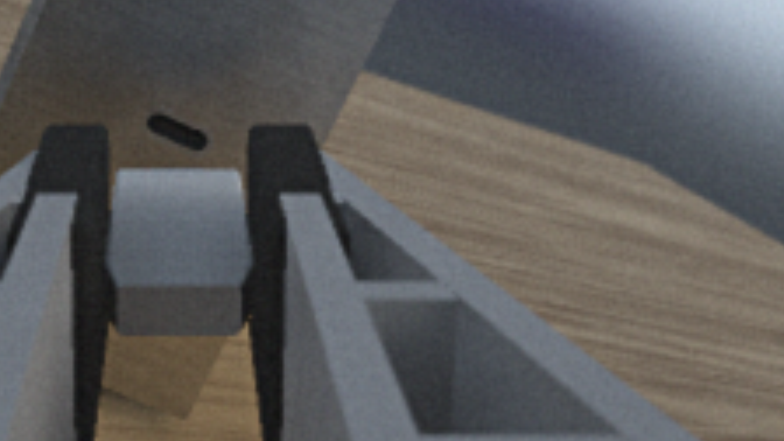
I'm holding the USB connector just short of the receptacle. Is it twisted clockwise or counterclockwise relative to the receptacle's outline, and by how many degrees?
Counterclockwise, 25 degrees.
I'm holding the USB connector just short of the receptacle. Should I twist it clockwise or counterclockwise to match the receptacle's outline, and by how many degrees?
Clockwise, 25 degrees.
